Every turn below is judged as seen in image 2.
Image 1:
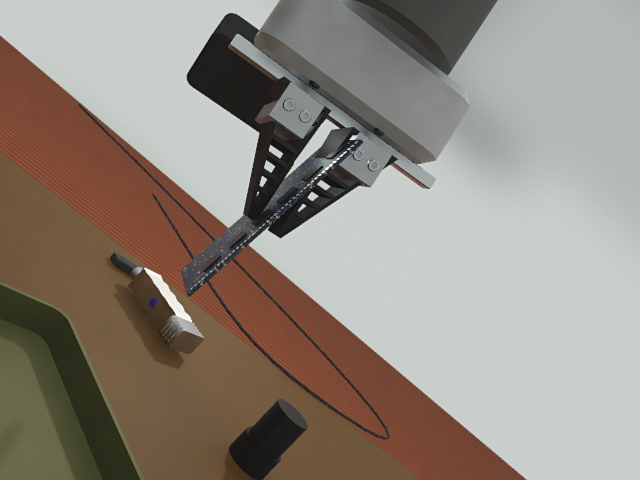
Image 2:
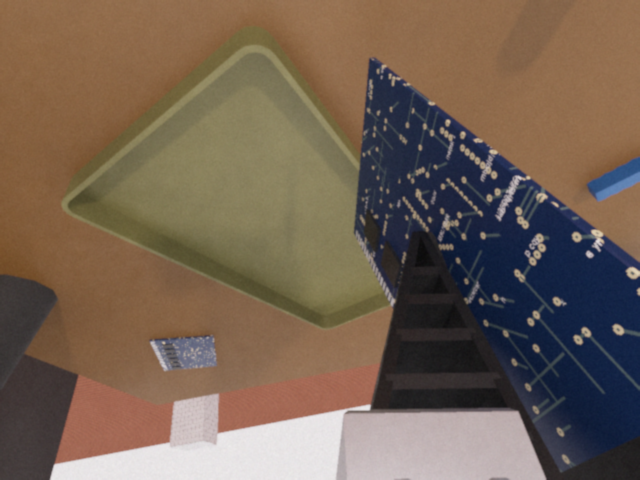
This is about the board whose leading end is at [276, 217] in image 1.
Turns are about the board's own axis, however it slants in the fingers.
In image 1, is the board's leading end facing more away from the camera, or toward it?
toward
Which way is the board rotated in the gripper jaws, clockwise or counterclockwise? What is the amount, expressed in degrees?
15° counterclockwise
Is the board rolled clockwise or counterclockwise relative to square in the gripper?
counterclockwise
